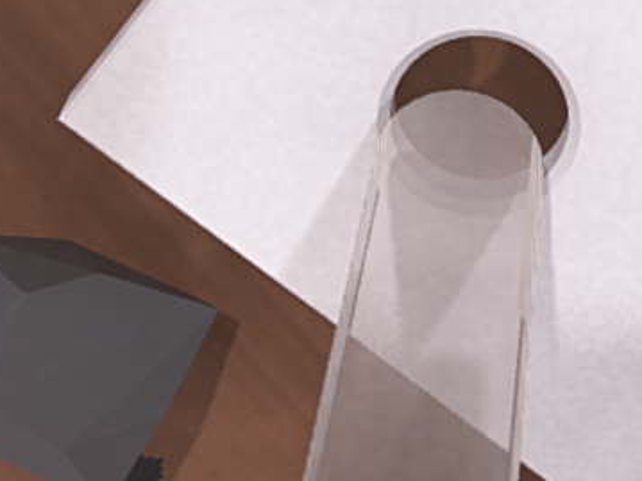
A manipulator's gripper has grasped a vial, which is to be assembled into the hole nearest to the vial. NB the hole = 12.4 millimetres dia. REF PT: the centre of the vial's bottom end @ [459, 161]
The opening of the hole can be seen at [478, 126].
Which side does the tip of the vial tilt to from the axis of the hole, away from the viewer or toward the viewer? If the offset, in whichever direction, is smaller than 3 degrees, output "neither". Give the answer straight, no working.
neither
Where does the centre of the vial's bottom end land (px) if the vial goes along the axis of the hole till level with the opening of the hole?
[463, 131]
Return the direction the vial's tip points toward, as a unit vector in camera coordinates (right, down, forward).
[0.09, -0.66, 0.75]
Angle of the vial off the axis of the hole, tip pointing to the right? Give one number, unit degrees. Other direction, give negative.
0
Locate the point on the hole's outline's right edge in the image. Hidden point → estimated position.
[567, 138]
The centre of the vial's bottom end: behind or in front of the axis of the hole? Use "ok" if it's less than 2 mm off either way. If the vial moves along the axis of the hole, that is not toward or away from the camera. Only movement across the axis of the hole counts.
ok
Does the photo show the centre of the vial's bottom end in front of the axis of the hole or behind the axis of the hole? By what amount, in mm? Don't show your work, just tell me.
Behind, 0.5 mm
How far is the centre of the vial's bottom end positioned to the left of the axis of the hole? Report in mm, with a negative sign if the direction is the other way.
0.9
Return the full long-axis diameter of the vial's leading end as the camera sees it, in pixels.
152 px
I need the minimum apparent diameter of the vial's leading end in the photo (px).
136 px
